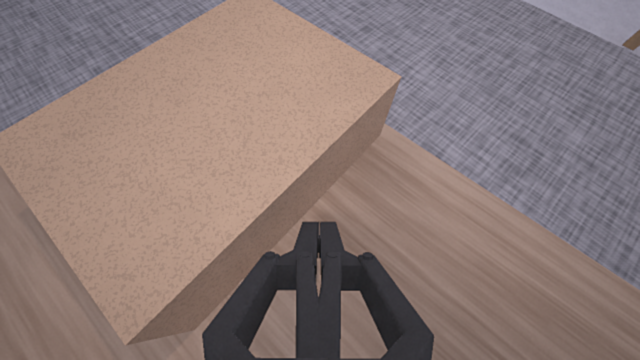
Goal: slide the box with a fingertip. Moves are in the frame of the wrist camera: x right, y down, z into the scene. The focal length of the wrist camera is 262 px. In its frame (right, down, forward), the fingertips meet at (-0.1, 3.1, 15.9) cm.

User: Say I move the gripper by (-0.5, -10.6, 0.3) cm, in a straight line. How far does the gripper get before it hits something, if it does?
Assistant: About 2.1 cm

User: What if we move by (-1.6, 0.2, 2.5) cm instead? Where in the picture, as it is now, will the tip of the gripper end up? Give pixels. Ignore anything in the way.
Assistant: (296, 226)

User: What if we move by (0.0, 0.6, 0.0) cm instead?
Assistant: (319, 240)

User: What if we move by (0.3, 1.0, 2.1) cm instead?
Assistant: (323, 238)

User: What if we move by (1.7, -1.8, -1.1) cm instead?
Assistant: (349, 202)
